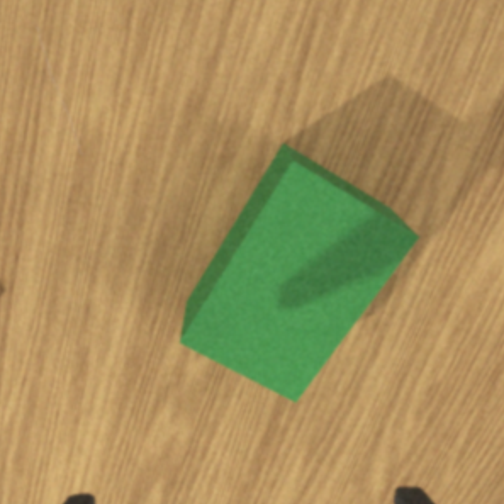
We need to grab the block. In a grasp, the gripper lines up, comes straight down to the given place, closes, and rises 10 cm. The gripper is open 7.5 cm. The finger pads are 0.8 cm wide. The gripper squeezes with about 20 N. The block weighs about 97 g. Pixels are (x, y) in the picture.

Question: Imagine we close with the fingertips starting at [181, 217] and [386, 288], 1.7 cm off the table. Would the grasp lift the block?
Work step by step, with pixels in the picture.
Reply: Way in: clear.
The fingers overlap it by 1.8 cm from their tips.
Width at the pads: 4.7 cm
Once gripped, the pads press on it about 10° from head-on.
Weight: about 97 g
Center of mass: [289, 273], 0.6 cm horizontally from the middle of where it's gripped
The pads can hold that.
Answer: Yes.
